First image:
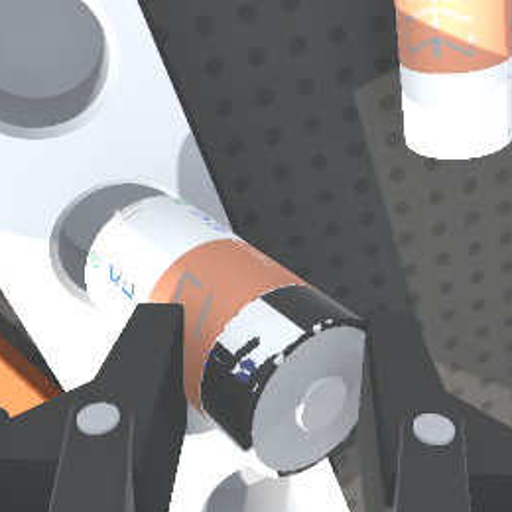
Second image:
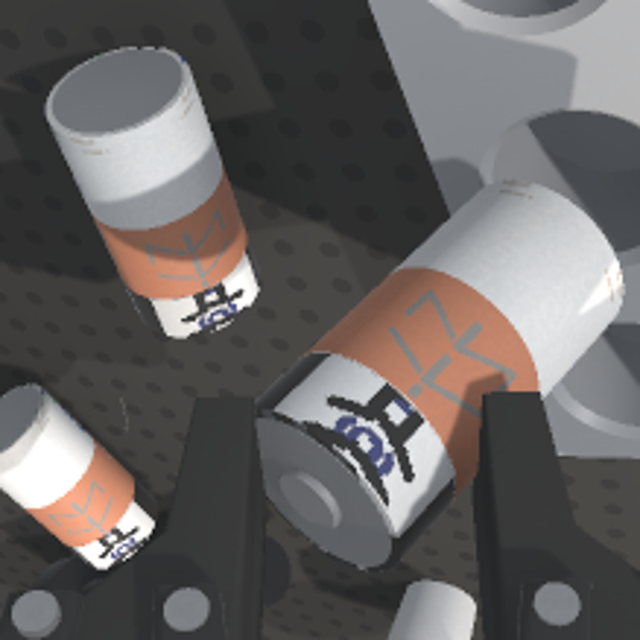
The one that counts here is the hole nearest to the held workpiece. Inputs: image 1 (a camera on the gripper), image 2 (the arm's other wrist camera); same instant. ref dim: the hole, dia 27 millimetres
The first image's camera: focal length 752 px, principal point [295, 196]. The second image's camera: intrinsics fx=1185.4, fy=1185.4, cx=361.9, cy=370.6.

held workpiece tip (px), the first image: [148, 259]
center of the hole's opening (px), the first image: [127, 247]
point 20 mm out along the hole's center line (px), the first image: [137, 299]
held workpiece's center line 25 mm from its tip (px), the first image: [221, 319]
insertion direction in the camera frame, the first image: [-0.29, -0.40, 0.87]
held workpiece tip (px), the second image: [543, 257]
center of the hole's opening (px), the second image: [582, 194]
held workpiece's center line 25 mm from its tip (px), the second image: [437, 366]
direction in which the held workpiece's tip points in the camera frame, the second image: [0.62, -0.61, 0.48]
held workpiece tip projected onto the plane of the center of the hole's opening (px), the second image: [558, 204]
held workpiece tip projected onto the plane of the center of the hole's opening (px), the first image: [142, 233]
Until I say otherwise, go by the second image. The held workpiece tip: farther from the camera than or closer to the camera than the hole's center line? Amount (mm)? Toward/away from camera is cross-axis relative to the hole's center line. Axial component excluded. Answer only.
3.1 mm farther
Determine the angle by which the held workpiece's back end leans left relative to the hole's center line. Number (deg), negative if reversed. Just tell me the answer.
+22
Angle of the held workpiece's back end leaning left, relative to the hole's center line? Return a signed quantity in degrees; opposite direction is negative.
+22
